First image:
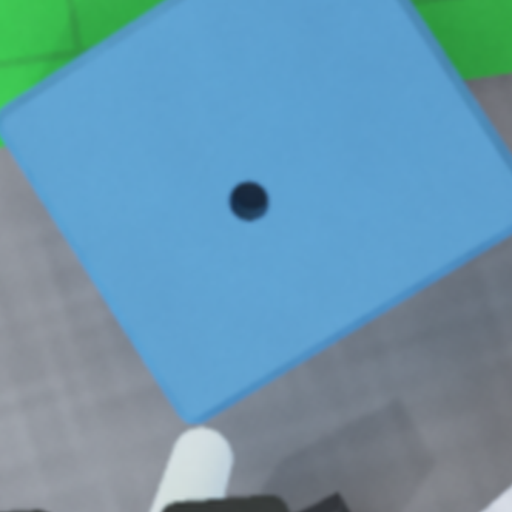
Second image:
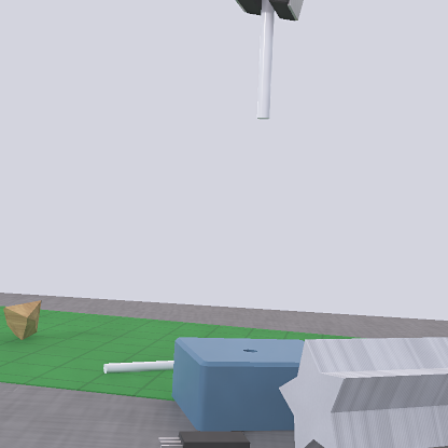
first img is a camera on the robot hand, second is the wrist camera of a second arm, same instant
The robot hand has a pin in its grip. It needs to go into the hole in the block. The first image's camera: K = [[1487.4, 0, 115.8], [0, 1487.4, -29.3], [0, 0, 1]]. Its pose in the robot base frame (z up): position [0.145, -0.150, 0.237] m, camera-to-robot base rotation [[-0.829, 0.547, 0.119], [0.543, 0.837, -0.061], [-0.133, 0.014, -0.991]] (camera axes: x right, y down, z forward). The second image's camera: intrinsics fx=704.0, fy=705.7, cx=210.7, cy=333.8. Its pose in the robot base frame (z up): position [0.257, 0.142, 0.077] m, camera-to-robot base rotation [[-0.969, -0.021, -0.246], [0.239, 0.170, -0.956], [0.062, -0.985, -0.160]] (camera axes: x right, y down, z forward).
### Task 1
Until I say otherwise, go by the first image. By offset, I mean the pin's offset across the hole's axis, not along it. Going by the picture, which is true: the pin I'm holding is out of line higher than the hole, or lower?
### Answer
lower
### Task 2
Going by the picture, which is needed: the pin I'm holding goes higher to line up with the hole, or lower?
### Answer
higher
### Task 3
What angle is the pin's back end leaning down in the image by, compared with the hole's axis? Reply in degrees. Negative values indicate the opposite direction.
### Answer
0
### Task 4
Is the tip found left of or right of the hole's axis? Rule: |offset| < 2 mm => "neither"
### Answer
neither
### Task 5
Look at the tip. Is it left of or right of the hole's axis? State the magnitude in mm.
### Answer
right, 0.2 mm
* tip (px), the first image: [202, 457]
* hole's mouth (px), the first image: [249, 201]
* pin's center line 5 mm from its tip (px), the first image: [196, 479]
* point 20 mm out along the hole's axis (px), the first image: [242, 227]
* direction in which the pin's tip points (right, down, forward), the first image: [0.16, -0.02, 0.99]
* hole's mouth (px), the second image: [250, 350]
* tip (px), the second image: [263, 118]
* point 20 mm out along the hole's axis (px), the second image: [253, 301]
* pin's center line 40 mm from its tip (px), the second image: [268, 5]
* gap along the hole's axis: 89.9 mm
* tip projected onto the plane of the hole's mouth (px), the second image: [246, 353]
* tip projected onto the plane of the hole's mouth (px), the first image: [250, 243]
